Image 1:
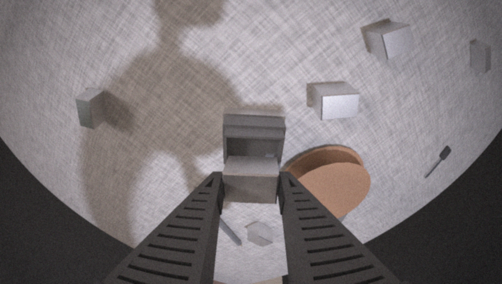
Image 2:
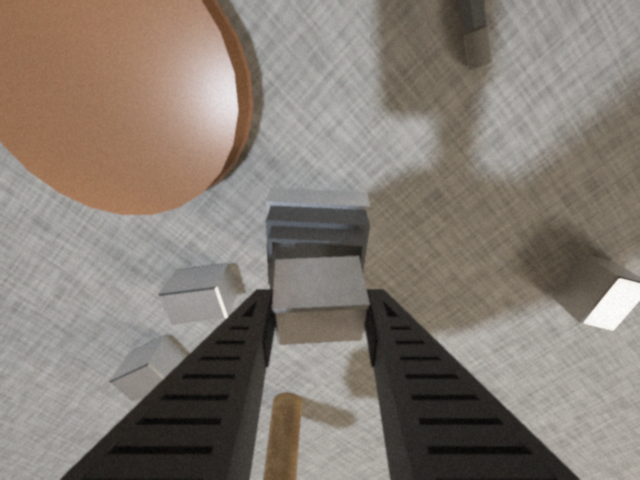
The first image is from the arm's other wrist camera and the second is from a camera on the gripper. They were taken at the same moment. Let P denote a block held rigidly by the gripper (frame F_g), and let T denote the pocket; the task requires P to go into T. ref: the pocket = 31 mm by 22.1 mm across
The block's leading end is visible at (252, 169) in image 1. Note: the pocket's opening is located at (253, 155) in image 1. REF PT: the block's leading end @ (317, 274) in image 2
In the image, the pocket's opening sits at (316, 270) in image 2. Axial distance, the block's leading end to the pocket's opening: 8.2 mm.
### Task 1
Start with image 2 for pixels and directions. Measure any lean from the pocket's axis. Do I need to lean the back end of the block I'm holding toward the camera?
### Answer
Yes.

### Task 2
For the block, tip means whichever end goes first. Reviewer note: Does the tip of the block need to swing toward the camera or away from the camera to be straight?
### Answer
The tip needs to swing 10° away from the camera.

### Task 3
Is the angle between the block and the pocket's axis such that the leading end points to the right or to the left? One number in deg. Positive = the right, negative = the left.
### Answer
-4

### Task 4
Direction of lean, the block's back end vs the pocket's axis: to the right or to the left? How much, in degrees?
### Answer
4° right

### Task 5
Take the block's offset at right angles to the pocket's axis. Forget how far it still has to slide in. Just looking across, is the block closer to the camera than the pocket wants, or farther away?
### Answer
closer

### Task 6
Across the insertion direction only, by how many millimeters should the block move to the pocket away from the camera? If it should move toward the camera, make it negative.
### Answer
+4 mm

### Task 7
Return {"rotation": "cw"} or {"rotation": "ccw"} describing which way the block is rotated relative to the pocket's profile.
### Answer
{"rotation": "ccw"}

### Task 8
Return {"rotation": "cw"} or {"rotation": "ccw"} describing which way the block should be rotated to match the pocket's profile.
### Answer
{"rotation": "cw"}

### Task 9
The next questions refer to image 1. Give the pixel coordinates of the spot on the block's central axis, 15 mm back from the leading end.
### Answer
(250, 184)

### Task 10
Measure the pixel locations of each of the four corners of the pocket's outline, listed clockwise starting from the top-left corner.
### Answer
(226, 137), (282, 139), (277, 171), (227, 168)

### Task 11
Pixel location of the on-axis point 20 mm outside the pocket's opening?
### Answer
(253, 177)

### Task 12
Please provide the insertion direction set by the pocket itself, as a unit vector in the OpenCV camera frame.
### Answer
[0.00, -0.51, 0.86]

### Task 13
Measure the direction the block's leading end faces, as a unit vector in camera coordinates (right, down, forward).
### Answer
[0.06, -0.34, 0.94]

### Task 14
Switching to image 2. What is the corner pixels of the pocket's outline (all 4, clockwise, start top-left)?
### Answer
(271, 242), (362, 246), (355, 296), (273, 292)

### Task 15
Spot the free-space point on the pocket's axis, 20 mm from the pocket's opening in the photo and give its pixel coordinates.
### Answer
(315, 309)

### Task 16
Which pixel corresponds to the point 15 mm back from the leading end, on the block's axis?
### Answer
(320, 312)

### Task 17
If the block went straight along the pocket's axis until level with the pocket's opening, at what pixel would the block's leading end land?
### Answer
(317, 260)

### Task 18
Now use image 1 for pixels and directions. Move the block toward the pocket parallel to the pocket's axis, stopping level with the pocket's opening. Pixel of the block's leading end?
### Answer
(252, 161)
